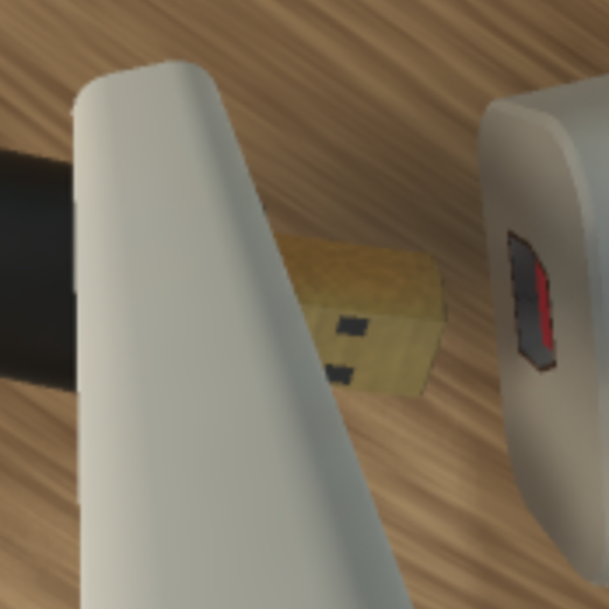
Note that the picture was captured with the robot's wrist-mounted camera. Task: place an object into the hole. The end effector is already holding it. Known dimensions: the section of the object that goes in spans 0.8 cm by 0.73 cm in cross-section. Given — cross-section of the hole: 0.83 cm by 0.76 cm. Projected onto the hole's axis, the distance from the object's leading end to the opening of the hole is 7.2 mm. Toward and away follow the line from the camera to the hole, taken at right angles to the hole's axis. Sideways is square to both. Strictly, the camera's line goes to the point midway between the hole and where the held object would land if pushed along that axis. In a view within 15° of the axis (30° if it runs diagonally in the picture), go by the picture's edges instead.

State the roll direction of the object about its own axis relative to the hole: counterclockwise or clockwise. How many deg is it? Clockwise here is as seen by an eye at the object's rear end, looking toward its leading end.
Clockwise, 13.8°
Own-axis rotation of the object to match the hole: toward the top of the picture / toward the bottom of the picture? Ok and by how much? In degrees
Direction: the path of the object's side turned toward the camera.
Up, 13.8°
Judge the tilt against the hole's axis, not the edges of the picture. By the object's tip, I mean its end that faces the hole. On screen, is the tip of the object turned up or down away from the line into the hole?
down
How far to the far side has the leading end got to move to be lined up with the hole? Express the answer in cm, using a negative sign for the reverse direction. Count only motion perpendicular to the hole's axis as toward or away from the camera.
+0.07
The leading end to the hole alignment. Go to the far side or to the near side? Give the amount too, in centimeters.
Far side, 0.07 cm
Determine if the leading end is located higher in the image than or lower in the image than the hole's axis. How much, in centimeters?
Lower, 0.02 cm
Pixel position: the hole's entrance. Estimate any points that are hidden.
(532, 305)
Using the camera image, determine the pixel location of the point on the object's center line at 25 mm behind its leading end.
(36, 270)
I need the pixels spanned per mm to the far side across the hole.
4.1
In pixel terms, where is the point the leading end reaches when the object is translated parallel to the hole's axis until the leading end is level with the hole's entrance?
(535, 308)
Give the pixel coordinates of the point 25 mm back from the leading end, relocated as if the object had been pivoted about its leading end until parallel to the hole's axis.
(31, 391)
